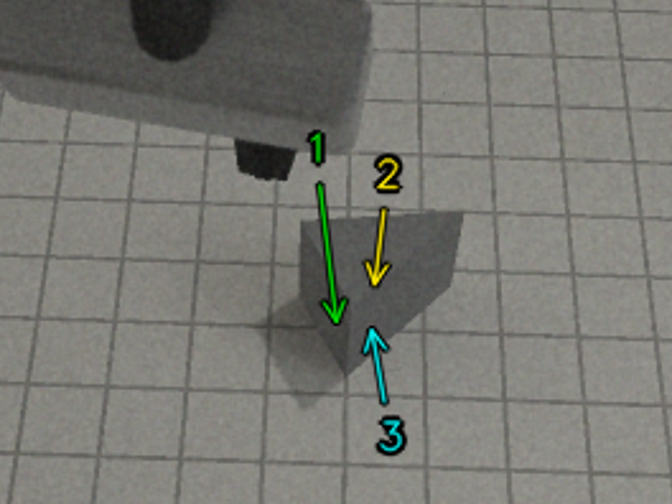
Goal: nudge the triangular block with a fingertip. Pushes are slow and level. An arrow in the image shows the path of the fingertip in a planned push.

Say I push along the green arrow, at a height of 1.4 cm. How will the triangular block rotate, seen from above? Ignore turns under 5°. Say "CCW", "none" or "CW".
CCW
